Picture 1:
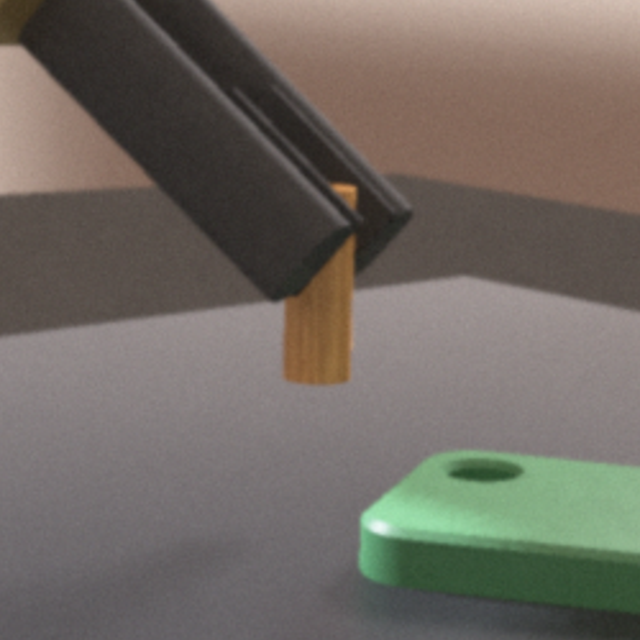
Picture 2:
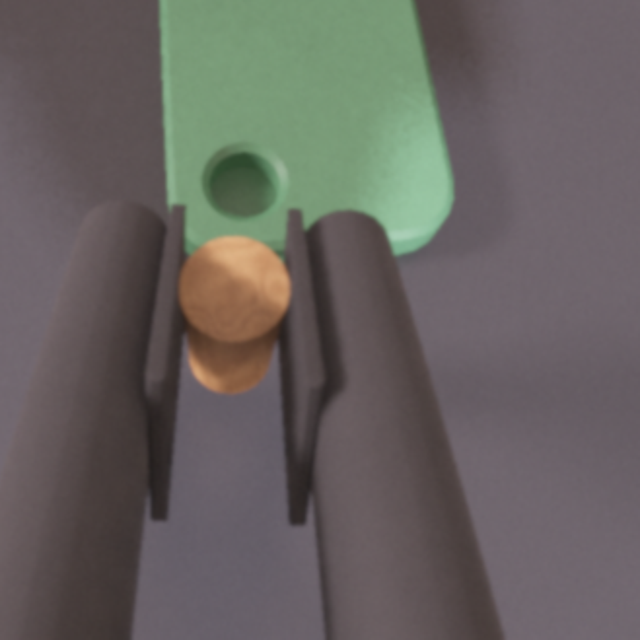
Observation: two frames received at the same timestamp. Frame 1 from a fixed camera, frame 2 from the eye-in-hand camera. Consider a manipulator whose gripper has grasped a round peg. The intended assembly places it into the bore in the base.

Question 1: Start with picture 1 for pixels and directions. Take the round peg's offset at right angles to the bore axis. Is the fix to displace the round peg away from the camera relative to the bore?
No

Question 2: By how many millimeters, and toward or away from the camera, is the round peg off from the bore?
15 mm away from the camera.
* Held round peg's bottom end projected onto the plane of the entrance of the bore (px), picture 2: [228, 369]
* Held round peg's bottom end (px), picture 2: [230, 354]

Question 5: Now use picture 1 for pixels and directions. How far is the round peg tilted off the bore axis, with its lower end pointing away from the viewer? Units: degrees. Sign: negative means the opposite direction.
0
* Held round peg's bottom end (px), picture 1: [316, 377]

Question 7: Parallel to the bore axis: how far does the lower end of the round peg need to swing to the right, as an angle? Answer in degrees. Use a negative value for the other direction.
0
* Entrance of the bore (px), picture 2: [245, 181]
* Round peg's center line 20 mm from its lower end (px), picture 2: [232, 322]
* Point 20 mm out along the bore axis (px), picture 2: [249, 131]
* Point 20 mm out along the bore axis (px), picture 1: [486, 365]
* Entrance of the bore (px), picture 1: [482, 470]
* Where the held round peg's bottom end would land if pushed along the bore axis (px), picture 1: [316, 444]

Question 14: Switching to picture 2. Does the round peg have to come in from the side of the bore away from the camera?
No

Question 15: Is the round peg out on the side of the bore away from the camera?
No
